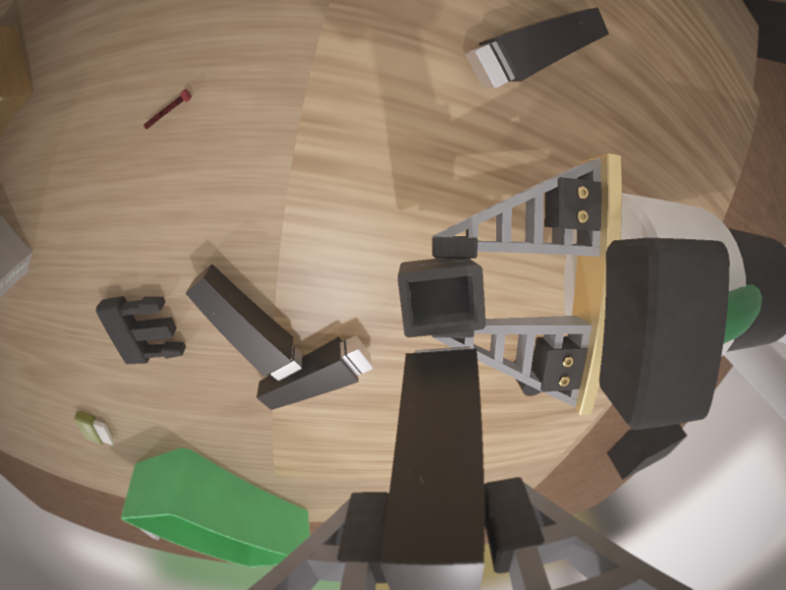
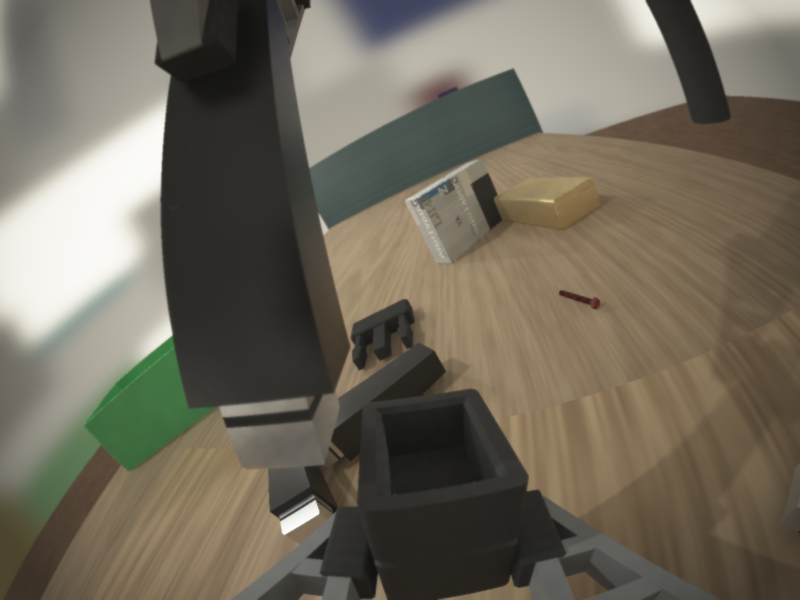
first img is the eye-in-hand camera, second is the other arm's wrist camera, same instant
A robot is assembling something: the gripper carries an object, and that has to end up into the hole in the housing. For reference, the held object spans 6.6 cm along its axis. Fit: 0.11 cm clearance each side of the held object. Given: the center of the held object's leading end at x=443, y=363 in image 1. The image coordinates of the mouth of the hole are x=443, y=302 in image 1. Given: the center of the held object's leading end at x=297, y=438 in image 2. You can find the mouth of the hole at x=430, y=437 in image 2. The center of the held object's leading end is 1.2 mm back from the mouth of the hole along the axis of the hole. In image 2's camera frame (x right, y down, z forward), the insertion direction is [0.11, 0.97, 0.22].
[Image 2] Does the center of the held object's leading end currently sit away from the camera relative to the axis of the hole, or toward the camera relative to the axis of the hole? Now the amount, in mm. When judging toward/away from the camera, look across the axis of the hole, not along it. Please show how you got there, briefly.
Image 2: tip at x=297, y=438, hole at x=430, y=437
Image 1: tip at x=443, y=363, hole at x=443, y=302
Let g be the gap along the axis, d the offset away from image 2's camera, and s the offset to the right in image 2
s ≈ -18.0 mm
In image 2 it looks 0.7 mm out along the axis: 0.8 g + 0.58 d + 0.14 s = 0.7
In image 1 it looks -6.3 mm across the axis (right is positive): -0.99 d + 0.13 s = -6.3
Solving: g = 1.1 mm, d = 4.0 mm
=> 4.0 mm away
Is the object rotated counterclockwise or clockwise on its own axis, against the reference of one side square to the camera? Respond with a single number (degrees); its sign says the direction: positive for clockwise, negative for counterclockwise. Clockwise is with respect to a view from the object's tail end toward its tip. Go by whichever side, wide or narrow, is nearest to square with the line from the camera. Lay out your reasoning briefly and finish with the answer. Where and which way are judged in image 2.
Across its tip, its midline runs from x=264, y=440 to x=332, y=434
Square to the camera, that would run from x=262, y=447 to x=331, y=428
So it's rolled about 22° clockwise
=> +22
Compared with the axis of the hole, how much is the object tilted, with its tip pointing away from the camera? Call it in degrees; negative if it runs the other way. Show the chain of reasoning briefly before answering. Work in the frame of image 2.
Tip at x=297, y=438
50 mm back along its center line: x=237, y=88
If it were straight, that would be at x=242, y=67
The difference has a component of 18.3 px away from the camera
At about 3.46 px/mm, that's 18.3 / 3.46 = 5.3 mm
Its tail end leans asin(5.3 / 50) = 6° that way, so its tip points toward the camera
=> -6
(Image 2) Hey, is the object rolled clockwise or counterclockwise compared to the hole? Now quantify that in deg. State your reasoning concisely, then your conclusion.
Across its tip, its midline runs from x=264, y=440 to x=332, y=434
Matched to the hole, that would run from x=264, y=440 to x=332, y=434
So it's rolled about 0°
=> 0 degrees
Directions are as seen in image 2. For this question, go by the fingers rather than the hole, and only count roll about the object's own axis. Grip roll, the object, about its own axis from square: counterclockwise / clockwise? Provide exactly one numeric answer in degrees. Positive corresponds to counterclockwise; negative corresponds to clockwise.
0
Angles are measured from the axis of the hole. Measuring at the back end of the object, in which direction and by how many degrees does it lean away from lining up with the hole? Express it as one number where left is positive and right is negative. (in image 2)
+2°
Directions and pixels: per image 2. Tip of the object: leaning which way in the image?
Right
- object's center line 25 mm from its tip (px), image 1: x=442, y=414
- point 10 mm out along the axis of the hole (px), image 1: x=446, y=311
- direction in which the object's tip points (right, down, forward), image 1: [0.14, -0.29, 0.95]
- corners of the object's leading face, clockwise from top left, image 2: x=278, y=418, x=338, y=411, x=324, y=464, x=246, y=469
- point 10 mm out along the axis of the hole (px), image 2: x=425, y=372
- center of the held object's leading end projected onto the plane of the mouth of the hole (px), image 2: x=299, y=444
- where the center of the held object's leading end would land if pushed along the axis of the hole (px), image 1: x=443, y=361
